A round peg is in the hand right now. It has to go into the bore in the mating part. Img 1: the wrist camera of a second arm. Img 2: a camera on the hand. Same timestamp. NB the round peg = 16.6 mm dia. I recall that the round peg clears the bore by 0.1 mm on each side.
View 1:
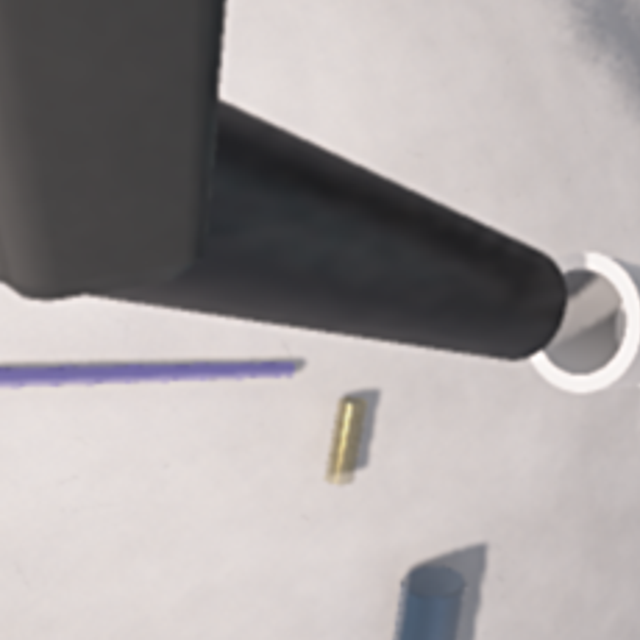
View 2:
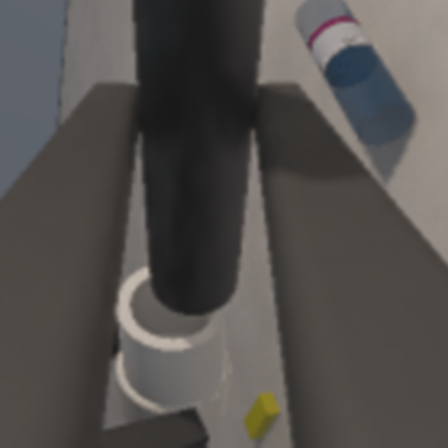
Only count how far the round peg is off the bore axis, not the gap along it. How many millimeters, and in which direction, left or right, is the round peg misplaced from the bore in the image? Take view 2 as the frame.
4.0 mm, right

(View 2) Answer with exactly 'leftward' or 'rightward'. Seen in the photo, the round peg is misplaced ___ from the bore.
rightward

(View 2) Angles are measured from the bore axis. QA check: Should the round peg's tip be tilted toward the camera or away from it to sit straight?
The tip should be tilted 7° toward the camera.

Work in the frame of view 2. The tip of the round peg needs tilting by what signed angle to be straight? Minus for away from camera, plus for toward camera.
+7°

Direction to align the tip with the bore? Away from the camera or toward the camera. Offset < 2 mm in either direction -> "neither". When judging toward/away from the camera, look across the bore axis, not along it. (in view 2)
neither

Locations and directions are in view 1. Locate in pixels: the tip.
[516, 303]

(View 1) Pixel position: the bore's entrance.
[579, 322]

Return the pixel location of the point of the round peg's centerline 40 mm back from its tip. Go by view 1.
[241, 218]

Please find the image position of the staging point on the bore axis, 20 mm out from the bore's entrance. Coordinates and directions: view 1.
[495, 316]

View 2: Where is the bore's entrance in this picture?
[172, 304]

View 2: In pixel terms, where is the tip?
[193, 278]

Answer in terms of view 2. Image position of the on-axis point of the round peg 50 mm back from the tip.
[196, 136]

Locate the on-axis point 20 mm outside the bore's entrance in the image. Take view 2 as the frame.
[172, 251]

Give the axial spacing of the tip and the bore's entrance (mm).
11.4 mm

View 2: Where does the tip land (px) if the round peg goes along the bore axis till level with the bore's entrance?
[193, 307]

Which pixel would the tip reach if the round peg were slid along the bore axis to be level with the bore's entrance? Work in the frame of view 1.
[561, 307]
